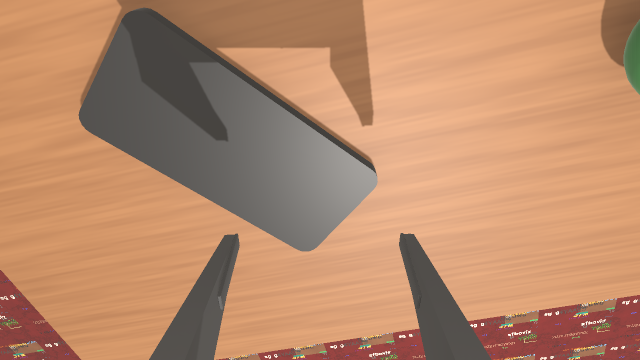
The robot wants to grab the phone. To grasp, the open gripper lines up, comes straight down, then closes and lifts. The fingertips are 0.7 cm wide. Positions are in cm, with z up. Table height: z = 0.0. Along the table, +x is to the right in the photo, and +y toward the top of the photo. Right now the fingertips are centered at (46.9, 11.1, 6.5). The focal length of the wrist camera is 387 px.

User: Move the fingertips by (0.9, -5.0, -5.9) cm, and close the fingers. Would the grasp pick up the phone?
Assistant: No
